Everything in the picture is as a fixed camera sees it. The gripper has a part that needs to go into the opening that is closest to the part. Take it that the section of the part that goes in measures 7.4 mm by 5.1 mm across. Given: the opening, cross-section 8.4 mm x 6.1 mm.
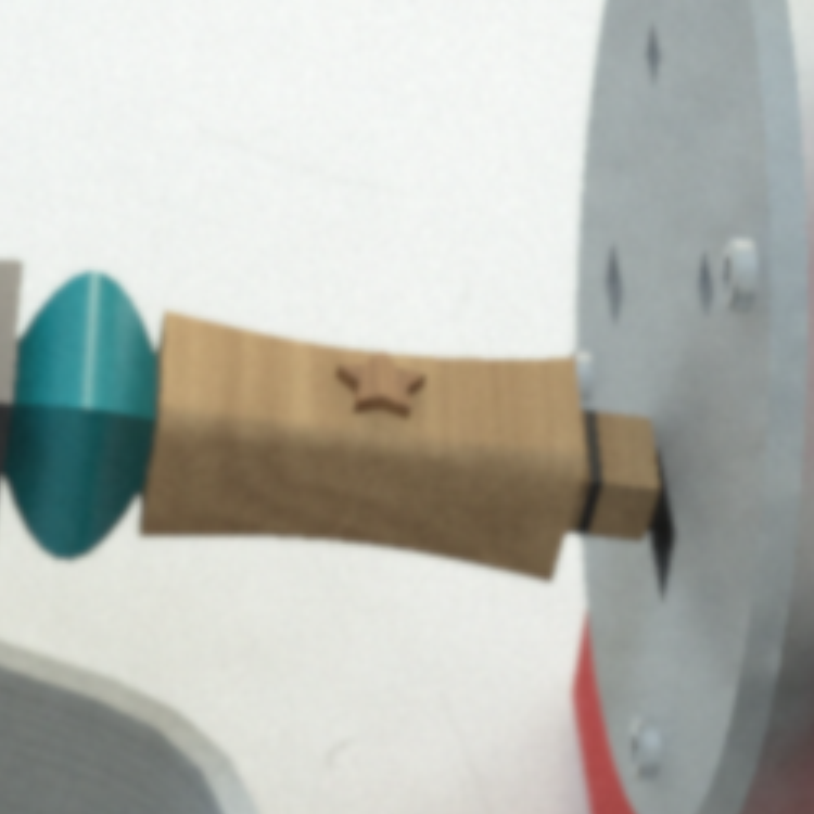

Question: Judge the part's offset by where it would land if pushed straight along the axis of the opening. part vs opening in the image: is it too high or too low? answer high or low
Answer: high

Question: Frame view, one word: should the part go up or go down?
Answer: down

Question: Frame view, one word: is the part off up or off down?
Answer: up

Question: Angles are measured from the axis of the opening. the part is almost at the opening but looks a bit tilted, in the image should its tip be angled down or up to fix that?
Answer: its tip should be angled up.

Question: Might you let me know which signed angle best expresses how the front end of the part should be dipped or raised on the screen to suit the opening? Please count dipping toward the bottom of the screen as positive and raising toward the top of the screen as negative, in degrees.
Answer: -5.8°
